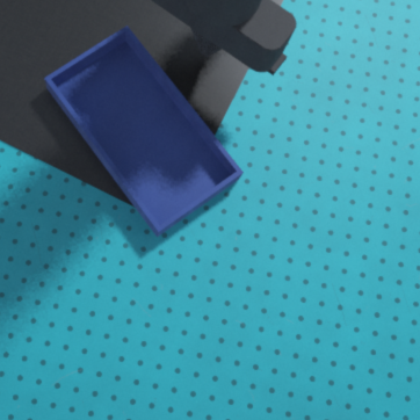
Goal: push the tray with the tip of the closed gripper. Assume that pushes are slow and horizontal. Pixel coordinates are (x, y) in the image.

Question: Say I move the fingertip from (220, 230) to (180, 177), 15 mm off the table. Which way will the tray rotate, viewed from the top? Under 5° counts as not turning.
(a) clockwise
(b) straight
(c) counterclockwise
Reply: b
